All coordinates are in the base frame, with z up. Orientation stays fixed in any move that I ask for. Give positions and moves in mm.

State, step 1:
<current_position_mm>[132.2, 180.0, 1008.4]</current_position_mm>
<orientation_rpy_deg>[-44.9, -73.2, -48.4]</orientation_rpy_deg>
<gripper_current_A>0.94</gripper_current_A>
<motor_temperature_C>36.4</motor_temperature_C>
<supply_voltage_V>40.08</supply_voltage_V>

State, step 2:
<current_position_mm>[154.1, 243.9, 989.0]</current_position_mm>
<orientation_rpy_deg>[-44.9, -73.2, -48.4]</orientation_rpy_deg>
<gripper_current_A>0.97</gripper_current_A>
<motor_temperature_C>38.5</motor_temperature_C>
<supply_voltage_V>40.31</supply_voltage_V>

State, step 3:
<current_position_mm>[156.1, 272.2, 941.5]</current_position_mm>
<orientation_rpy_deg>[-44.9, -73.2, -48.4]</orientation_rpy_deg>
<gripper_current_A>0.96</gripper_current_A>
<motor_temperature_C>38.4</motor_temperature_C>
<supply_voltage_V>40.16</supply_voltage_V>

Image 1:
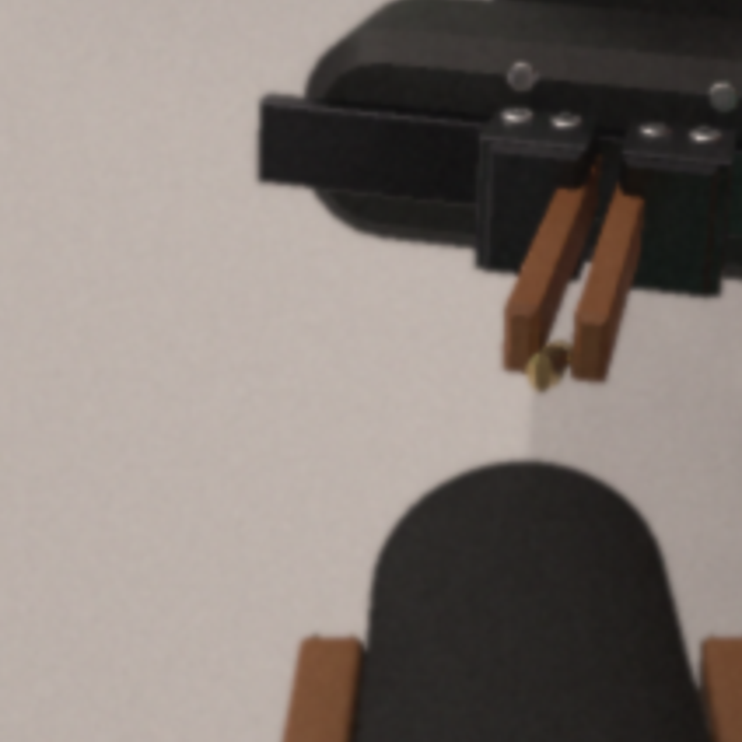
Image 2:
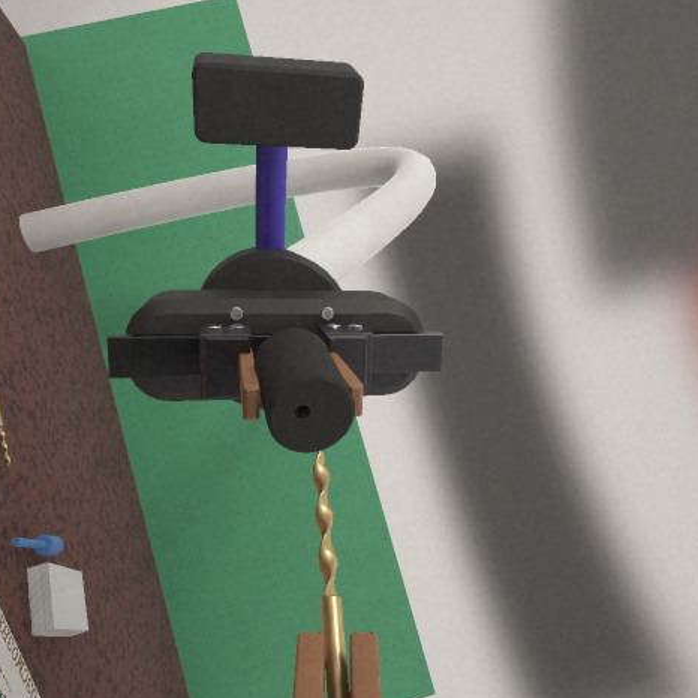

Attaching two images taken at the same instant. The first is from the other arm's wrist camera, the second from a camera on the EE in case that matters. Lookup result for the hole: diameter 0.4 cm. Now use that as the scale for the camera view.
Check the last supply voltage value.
40.16 V
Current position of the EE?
[156.1, 272.2, 941.5]
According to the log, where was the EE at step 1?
[132.2, 180.0, 1008.4]
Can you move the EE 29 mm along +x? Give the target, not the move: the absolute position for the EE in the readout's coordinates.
[185.1, 272.2, 941.5]
